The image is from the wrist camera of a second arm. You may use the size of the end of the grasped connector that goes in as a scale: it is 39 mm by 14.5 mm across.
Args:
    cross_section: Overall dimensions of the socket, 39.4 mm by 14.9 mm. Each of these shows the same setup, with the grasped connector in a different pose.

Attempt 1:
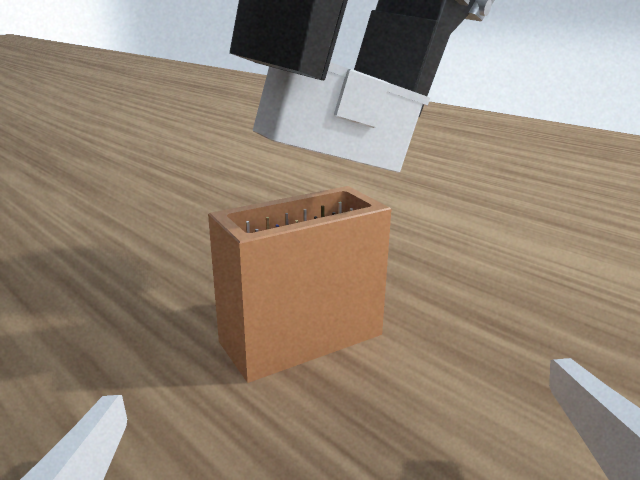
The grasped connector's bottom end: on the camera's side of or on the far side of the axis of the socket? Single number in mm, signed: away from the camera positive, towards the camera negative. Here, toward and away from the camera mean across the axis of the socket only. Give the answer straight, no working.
-3.0
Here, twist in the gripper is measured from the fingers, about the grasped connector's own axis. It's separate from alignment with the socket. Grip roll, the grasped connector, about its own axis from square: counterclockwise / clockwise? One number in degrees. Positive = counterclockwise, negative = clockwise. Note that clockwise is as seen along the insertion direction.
-26
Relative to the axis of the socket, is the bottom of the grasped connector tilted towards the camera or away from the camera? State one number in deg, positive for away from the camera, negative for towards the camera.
-11
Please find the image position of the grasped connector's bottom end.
[328, 152]
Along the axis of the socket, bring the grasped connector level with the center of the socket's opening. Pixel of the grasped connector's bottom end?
[327, 214]
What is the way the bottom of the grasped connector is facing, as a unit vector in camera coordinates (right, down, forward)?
[-0.28, 0.93, 0.24]

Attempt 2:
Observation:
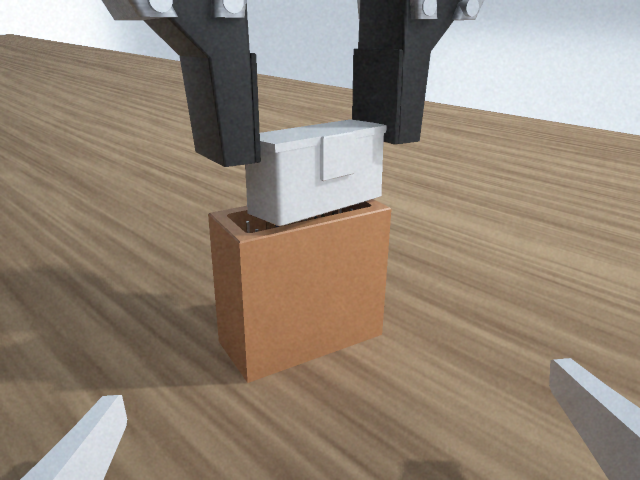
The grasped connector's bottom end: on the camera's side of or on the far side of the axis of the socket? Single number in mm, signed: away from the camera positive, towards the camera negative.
0.9
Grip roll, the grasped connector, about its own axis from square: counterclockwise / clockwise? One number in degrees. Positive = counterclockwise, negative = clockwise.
11
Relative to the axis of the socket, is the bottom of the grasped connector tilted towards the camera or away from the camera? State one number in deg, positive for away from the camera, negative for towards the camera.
-4
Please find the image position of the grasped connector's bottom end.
[317, 204]
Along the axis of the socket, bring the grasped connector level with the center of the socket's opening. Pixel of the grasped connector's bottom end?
[317, 209]
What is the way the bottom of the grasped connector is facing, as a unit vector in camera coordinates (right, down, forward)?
[0.01, 0.93, 0.36]

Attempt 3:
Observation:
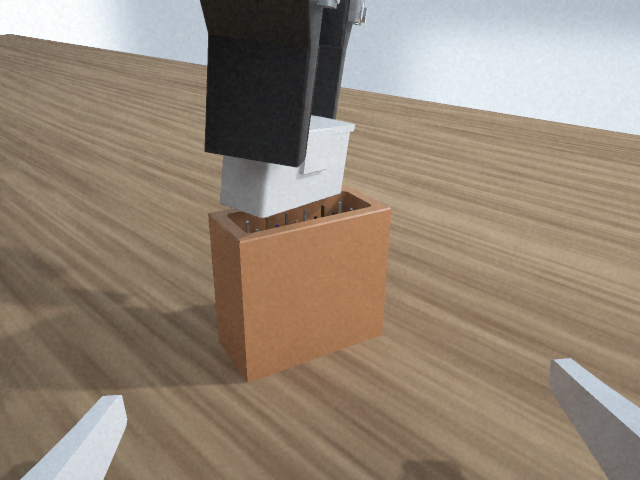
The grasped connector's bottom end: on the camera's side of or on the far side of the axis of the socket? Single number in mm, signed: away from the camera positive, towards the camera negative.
0.0
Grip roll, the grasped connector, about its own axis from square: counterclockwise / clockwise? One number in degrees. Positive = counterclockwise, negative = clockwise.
-23
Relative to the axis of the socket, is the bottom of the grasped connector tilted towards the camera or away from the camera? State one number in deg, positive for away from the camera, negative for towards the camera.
-4
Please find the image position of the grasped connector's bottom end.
[284, 198]
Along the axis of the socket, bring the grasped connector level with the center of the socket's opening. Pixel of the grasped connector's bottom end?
[285, 210]
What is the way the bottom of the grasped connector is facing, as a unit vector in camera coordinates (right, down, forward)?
[-0.13, 0.93, 0.35]
